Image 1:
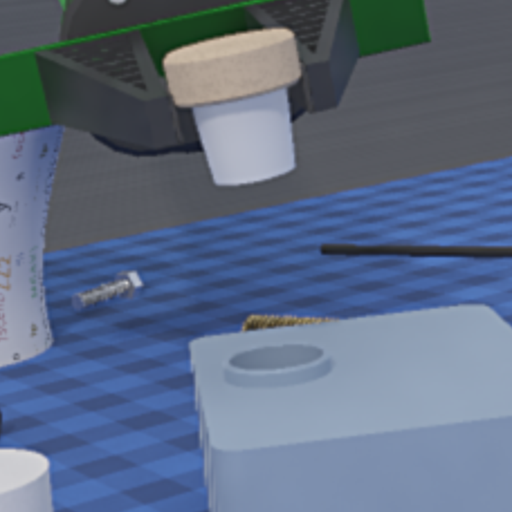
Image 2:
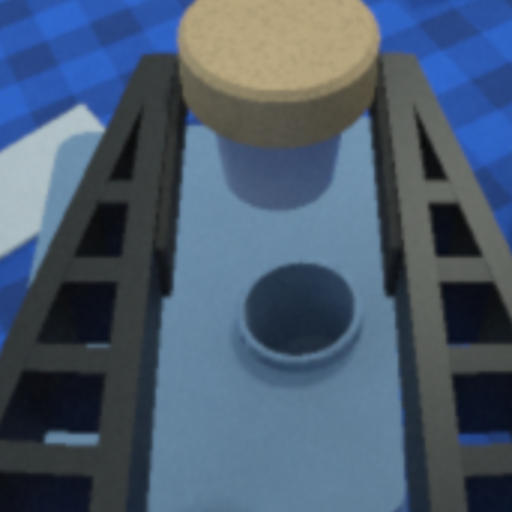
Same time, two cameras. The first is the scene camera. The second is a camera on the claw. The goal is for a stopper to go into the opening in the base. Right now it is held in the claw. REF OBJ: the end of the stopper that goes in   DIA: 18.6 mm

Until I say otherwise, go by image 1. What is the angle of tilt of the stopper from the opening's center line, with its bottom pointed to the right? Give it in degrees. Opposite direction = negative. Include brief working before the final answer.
Bottom at (255,173)
20 mm back along its center line: (234,75)
If it were straight, that would be at (244,73)
The difference has a component of 10.2 px to the left
At about 5.08 px/mm, that's 10.2 / 5.08 = 2.0 mm
Its top leans asin(2.0 / 20) = 6° that way, so its bottom points to the right
=> 6
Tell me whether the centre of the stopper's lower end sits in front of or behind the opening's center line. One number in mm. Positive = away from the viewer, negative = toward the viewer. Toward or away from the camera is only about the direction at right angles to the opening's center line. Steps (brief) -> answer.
Image 1: bottom at (255,173), opening at (276,357)
Image 2: bottom at (278,168), opening at (299,307)
Let g be the gap along the axis, d the offset away from image 1's camera, and s the offset to the right in image 1
s ≈ -0.4 mm
In image 1 it looks 37.0 mm out along the axis: 0.97 g + 0.25 d = 37.0
In image 2 it looks 20.4 mm out along the axis: 0.55 g - 0.81 d + 0.17 s = 20.4
Solving: g = 38.0 mm, d = 0.5 mm
=> 0.5
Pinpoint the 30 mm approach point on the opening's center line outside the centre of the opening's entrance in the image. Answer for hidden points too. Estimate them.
(261,213)
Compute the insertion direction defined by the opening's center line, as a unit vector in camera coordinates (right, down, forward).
[0.10, 0.97, 0.24]
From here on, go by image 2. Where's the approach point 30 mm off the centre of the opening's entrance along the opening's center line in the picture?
(281,199)
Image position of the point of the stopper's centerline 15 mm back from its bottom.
(278,92)
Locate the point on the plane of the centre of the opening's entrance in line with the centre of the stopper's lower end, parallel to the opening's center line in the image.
(301,311)
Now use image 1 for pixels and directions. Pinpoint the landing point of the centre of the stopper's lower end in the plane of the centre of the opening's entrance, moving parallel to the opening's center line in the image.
(274,356)
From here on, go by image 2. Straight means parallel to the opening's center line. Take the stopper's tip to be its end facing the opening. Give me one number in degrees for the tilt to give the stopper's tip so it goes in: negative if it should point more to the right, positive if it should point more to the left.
-6°
